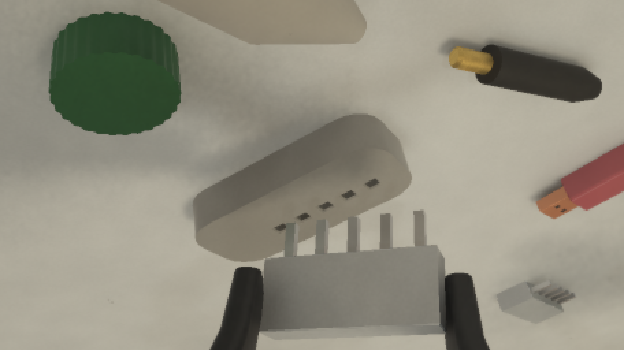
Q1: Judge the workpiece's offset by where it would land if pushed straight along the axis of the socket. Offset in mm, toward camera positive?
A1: 28.1 mm
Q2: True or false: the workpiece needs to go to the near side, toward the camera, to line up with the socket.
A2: False
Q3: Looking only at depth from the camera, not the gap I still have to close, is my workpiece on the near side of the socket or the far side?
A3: It's on the near side.
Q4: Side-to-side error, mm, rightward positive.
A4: 6.6 mm
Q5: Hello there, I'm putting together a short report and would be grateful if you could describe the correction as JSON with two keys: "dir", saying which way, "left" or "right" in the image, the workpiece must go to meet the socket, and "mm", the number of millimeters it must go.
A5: {"dir": "left", "mm": 6.6}
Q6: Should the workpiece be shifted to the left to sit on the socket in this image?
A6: Yes
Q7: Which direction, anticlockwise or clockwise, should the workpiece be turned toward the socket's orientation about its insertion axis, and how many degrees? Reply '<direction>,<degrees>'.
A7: anticlockwise,11
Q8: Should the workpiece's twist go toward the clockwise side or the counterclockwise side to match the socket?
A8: counterclockwise
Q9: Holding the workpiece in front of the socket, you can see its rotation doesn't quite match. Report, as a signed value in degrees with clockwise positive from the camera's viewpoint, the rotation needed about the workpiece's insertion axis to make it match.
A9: -11 degrees
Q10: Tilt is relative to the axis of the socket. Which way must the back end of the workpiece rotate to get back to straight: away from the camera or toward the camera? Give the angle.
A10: Toward the camera, 6°
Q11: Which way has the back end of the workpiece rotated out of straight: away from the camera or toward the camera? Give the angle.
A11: Away from the camera, 6°
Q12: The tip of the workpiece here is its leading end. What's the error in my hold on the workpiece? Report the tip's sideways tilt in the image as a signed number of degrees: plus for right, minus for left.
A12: 14°
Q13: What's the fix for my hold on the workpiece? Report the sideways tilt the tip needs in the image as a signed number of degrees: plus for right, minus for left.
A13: -14°
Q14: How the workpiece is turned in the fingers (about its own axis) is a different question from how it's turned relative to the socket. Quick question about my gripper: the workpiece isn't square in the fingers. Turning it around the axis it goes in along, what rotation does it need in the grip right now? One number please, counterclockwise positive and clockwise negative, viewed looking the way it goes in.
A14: -18°
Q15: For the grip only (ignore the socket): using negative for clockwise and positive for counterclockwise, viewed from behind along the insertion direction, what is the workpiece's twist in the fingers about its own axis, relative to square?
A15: 18°
